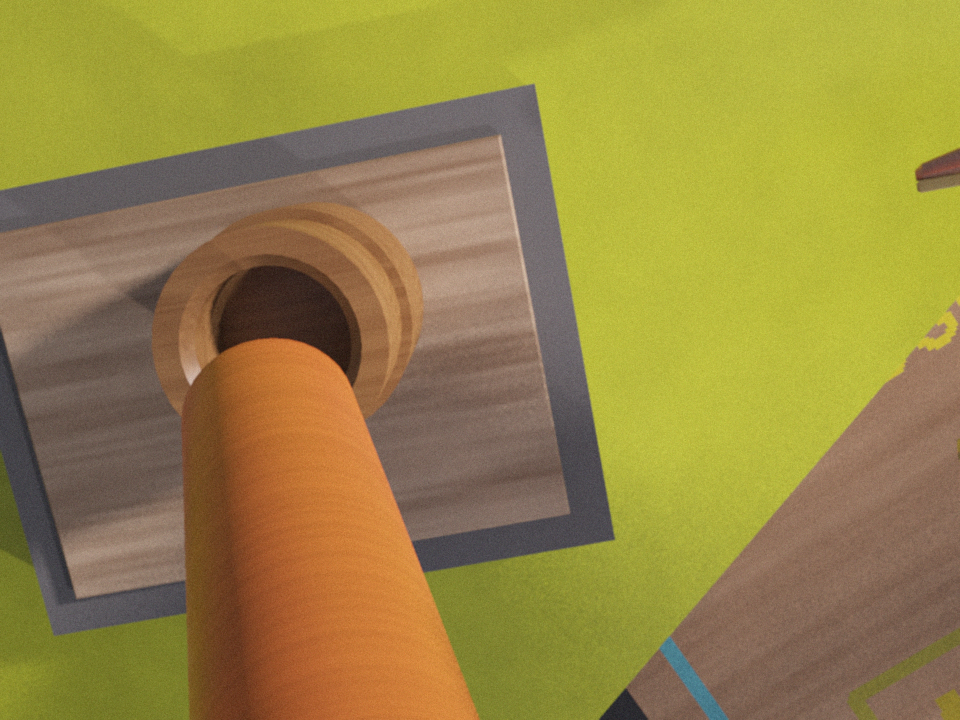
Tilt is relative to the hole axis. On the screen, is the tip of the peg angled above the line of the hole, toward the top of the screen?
Yes

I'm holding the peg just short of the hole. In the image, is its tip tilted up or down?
Up

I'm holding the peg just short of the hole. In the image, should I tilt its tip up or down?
Down

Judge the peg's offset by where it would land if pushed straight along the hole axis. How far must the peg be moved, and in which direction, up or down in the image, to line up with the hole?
8.2 mm up

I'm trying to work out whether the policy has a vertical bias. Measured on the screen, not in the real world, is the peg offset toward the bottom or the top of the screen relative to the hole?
Bottom

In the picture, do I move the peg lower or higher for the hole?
Move it higher in the picture.

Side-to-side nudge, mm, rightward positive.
-3.1 mm

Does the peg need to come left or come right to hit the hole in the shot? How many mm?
Left, 3.1 mm

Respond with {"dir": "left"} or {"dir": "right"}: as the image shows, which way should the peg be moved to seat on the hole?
{"dir": "left"}

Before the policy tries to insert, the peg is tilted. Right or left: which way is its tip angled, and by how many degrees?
Left, 17.3 degrees

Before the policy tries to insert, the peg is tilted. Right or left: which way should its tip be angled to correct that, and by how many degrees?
Right, 17.3 degrees
